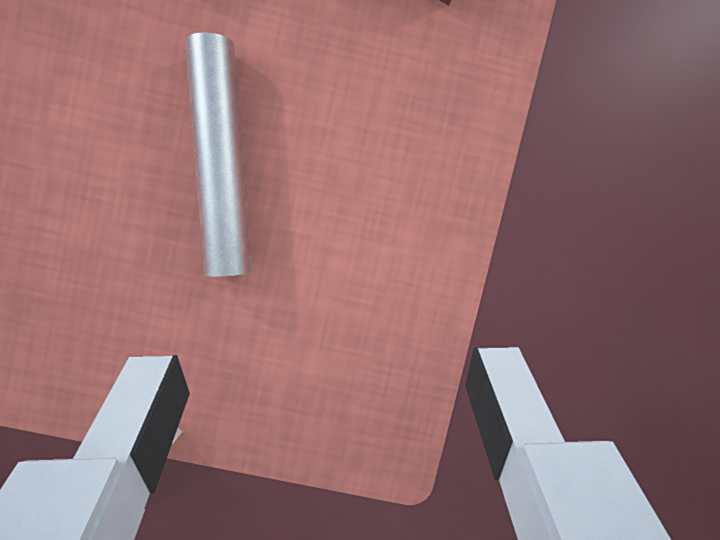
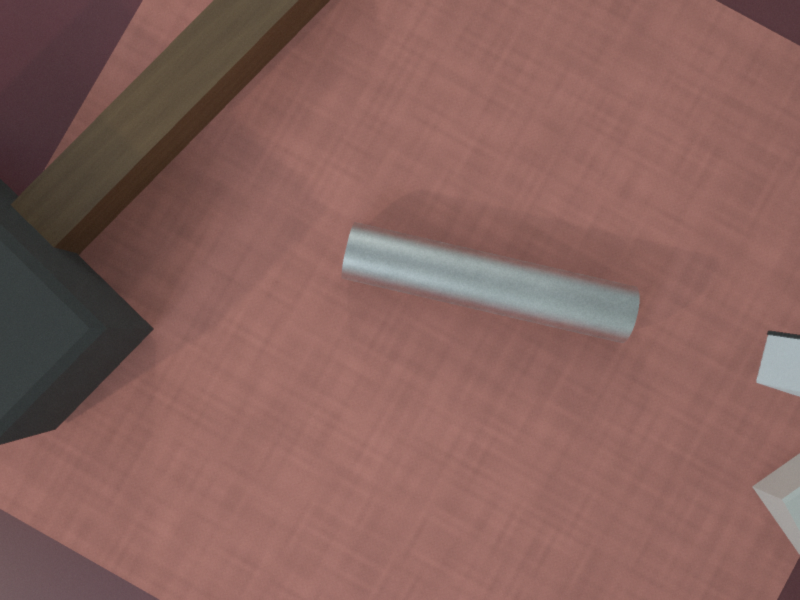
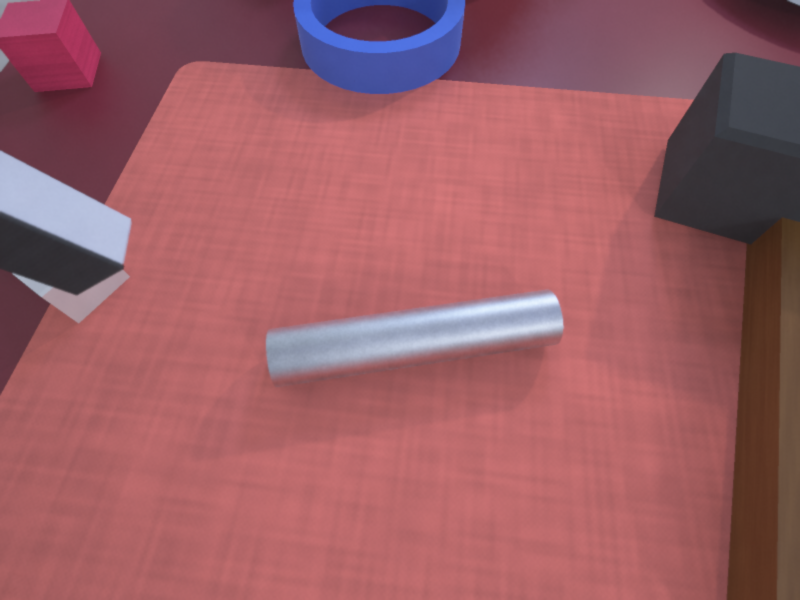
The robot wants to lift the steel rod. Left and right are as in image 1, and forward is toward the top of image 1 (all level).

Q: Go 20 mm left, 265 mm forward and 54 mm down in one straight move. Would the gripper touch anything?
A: Yes
